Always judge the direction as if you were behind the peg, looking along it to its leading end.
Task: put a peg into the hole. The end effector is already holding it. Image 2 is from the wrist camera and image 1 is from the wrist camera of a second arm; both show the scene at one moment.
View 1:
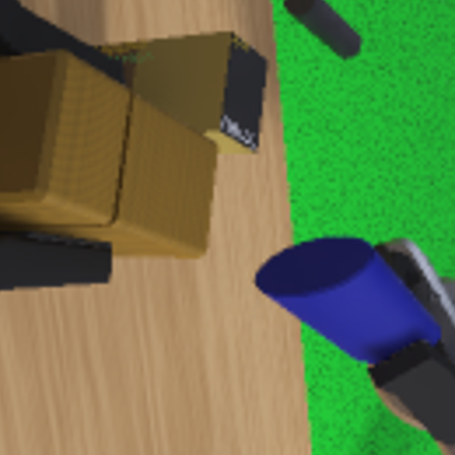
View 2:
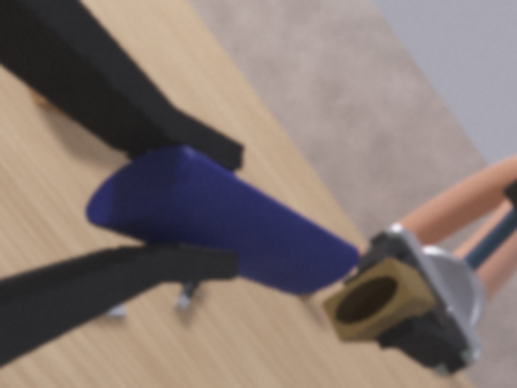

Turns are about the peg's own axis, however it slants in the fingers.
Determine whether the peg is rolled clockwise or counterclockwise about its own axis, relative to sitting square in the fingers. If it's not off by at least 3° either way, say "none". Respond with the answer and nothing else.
Counterclockwise
